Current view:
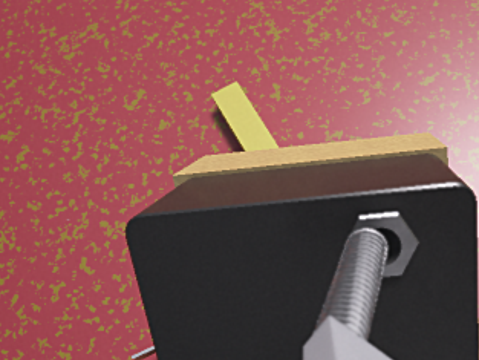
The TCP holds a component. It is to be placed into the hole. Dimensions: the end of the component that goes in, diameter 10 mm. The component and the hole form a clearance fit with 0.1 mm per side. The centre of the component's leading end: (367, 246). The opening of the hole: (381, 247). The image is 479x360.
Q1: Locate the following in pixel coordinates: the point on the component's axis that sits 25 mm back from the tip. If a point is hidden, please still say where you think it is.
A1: (347, 312)

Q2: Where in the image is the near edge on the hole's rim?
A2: (378, 228)

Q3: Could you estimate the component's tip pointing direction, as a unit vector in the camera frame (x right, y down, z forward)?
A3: [0.20, -0.56, 0.81]

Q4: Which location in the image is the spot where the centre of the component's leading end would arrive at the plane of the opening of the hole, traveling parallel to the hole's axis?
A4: (365, 233)

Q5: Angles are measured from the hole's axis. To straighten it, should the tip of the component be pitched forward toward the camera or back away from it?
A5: The tip should be pitched back away from the camera.

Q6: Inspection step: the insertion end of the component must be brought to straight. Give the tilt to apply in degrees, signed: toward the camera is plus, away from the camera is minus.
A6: -11°

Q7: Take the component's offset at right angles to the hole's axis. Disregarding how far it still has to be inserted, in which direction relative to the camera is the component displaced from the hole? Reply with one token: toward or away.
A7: toward

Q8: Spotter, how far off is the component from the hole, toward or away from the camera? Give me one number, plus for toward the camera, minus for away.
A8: +4.2 mm
